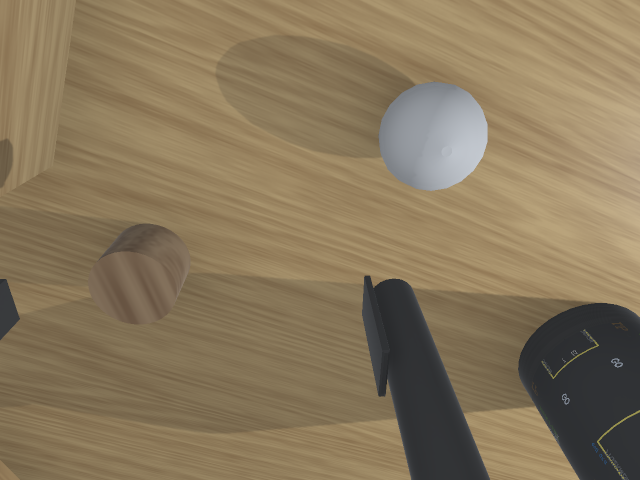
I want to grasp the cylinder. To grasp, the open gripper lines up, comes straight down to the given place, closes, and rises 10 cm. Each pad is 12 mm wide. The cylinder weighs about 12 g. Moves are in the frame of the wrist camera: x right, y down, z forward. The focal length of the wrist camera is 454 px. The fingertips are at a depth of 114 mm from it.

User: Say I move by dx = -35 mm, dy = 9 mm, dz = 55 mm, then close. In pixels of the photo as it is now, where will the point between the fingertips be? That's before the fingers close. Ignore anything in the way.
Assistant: (139, 303)

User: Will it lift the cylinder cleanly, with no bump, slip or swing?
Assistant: No

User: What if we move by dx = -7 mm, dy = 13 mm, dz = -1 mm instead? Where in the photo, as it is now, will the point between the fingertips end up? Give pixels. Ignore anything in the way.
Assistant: (163, 350)

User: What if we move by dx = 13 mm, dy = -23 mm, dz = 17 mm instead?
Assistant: (253, 209)

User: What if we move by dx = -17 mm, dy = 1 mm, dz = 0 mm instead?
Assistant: (124, 300)

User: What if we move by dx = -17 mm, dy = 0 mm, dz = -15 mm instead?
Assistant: (93, 305)

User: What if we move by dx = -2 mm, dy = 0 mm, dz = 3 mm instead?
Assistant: (187, 295)

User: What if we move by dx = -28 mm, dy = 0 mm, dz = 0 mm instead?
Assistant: (81, 297)

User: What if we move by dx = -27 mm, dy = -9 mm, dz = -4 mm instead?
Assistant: (72, 261)
